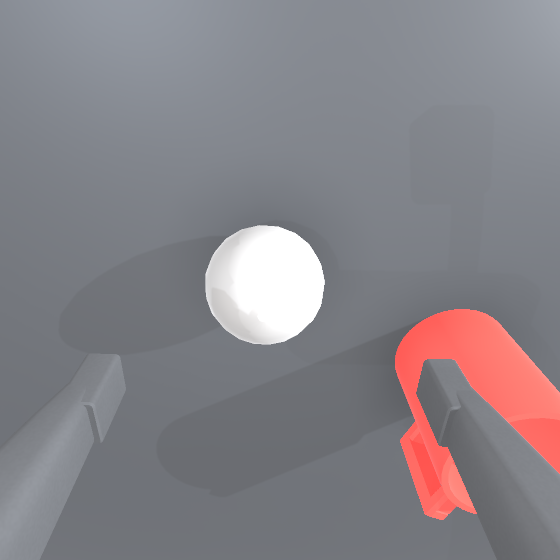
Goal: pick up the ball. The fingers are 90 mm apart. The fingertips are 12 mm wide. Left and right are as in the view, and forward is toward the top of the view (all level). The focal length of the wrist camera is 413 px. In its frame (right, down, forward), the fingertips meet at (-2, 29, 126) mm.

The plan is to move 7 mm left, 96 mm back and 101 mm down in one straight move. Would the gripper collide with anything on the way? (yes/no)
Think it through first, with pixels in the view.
Path of the gripper's tip: (272, 374) to (262, 386)
Height above the table: 123 mm to 22 mm
Nothing is in the way.
Answer: no
